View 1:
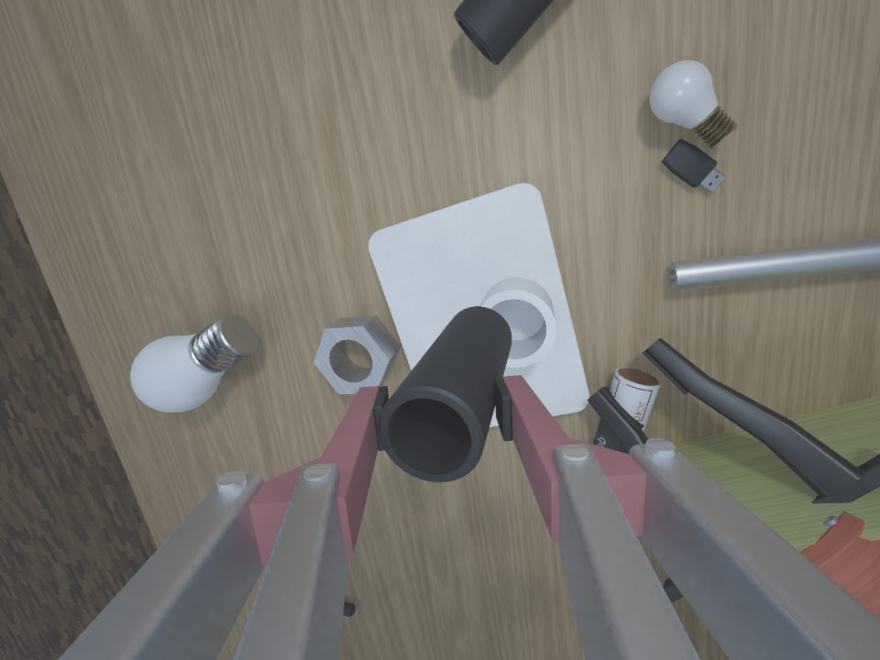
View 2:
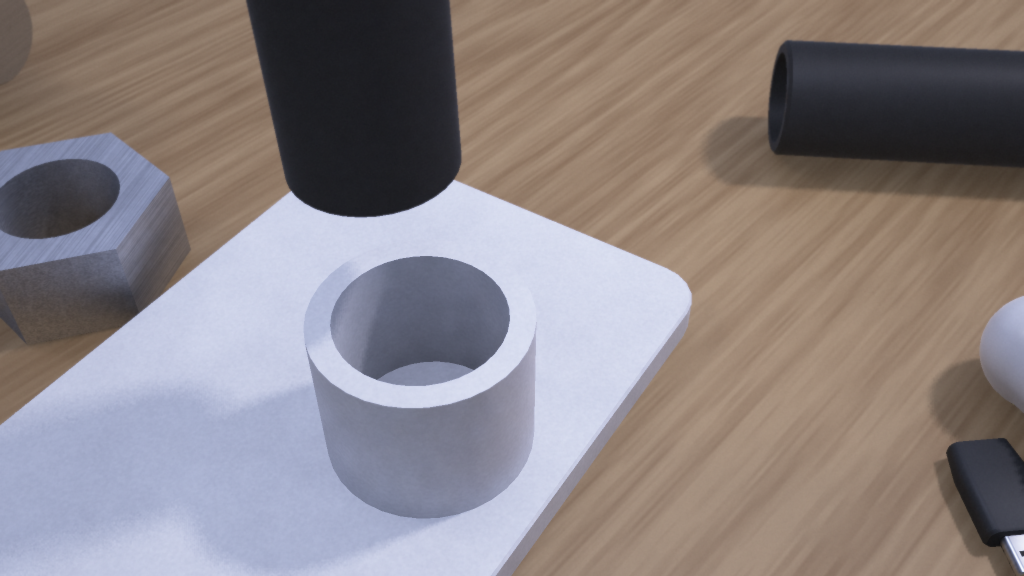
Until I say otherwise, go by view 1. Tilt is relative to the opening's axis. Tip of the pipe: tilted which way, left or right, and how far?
2° to the right

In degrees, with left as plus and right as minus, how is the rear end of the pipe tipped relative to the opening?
+2°

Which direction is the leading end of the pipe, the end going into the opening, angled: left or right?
right

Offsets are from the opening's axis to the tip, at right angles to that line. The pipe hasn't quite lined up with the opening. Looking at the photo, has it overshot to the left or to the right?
It has overshot to the left.
